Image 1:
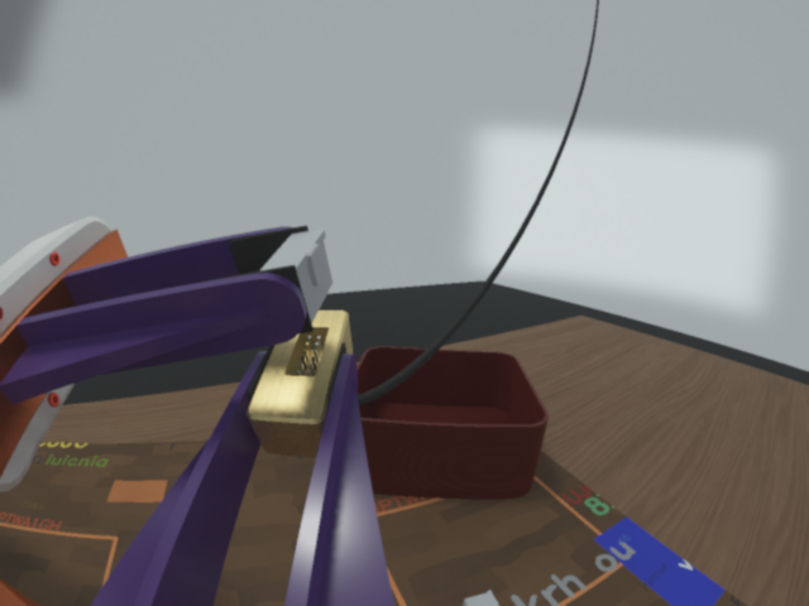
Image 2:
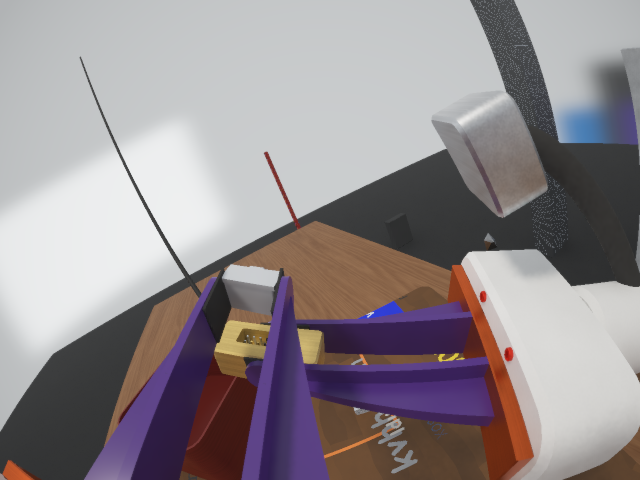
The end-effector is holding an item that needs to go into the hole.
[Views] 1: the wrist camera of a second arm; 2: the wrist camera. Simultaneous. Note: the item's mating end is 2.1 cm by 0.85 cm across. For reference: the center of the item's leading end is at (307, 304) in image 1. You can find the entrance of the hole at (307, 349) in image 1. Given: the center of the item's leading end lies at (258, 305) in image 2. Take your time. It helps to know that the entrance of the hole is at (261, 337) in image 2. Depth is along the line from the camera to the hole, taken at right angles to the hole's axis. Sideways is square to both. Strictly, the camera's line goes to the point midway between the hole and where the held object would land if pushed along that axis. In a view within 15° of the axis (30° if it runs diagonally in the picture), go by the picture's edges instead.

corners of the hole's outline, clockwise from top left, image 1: (301, 326), (329, 327), (315, 376), (283, 375)
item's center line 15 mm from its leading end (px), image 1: (293, 252)
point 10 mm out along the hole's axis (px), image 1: (301, 321)
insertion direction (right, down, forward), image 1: [0.00, 0.83, 0.56]
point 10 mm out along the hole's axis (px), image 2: (258, 320)
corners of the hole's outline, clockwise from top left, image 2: (242, 327), (288, 333), (283, 348), (235, 341)
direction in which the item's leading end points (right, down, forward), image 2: [0.04, 0.86, 0.51]
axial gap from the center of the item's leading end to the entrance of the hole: 15.7 mm
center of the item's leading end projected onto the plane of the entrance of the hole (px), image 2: (263, 333)
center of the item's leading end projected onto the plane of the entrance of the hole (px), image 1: (316, 350)

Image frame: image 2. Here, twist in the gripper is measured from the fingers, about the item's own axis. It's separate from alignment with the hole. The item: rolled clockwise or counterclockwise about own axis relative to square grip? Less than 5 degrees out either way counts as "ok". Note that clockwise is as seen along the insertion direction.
clockwise

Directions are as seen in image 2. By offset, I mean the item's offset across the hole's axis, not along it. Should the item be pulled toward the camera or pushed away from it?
pulled

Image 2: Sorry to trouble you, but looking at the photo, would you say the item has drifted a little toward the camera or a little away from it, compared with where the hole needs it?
away

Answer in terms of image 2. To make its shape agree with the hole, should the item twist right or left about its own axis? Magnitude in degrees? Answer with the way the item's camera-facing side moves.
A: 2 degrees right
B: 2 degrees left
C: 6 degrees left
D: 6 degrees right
D

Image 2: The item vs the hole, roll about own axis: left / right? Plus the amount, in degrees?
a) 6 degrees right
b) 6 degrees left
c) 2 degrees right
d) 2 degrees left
b

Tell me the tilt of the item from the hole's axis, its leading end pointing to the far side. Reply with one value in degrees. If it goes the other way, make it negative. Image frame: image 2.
5

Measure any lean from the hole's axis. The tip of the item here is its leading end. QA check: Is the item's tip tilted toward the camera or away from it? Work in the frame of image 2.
The tip is tilted 5° away from the camera.

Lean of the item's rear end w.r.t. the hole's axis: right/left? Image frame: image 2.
left

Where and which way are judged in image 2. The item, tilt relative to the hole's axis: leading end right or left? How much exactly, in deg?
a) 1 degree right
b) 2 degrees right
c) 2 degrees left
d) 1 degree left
b

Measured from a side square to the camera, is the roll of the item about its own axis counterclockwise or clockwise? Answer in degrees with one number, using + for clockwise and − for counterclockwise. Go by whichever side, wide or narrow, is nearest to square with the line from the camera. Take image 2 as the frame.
34

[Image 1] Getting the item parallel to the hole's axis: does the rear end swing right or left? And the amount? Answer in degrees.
right, 5 degrees

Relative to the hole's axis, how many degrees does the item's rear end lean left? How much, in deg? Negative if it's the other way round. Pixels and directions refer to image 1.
5

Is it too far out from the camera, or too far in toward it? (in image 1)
Too far in toward the camera, 1.0 mm.
